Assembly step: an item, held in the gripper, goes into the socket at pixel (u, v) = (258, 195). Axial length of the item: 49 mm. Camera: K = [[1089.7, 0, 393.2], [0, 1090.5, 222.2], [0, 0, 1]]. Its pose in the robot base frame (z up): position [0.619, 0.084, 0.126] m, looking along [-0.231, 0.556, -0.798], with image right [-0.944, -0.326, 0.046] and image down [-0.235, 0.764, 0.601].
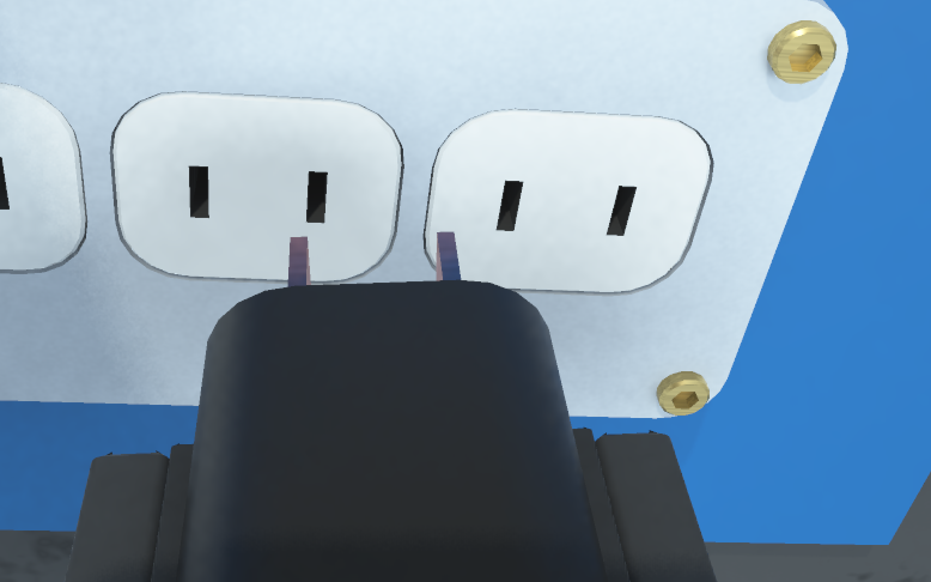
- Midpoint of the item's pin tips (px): (372, 259)
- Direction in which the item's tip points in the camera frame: [-0.05, -0.60, 0.80]
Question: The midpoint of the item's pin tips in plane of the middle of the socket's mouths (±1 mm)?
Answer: No
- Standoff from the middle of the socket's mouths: 21.9 mm
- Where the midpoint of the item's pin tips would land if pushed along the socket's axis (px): (366, 128)
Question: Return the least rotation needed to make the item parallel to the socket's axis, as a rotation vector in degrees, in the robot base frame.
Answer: [0, 0, 0]
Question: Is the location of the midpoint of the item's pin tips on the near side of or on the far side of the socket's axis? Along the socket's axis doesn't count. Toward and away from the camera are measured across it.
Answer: Near side
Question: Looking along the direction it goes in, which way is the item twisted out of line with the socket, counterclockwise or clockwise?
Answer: It's twisted 6° counterclockwise out of line.
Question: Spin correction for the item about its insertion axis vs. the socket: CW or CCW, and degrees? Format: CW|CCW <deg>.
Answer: CW 6
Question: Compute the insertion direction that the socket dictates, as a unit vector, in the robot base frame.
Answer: [0.00, 0.00, -1.00]
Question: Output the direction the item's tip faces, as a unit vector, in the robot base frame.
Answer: [0.00, 0.00, -1.00]
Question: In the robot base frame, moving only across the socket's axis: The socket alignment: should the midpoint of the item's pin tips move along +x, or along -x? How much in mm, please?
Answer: +x, 8.6 mm
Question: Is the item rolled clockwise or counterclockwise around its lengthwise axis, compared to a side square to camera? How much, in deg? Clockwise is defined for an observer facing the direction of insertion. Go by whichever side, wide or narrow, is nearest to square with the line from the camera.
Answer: Clockwise, 1 deg
